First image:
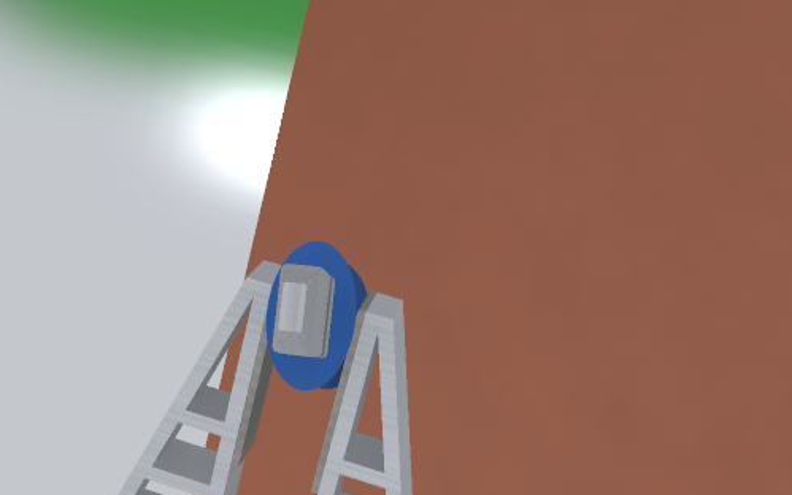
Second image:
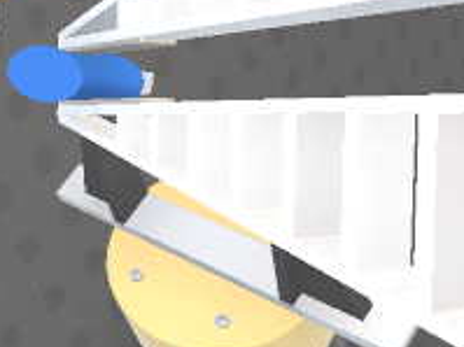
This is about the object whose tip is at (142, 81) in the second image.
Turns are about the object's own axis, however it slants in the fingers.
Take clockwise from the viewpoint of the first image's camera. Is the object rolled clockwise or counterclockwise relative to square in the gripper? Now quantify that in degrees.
10 degrees counterclockwise
